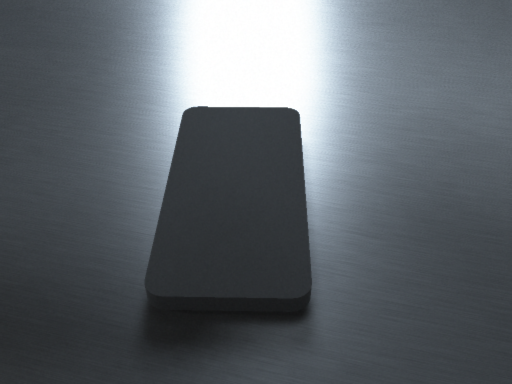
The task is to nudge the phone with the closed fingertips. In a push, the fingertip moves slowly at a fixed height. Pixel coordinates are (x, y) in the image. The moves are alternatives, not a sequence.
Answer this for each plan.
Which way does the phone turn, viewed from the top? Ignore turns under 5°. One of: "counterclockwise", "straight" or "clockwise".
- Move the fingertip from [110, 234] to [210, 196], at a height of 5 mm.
straight
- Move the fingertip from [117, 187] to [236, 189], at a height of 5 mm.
straight
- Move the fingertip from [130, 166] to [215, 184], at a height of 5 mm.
straight
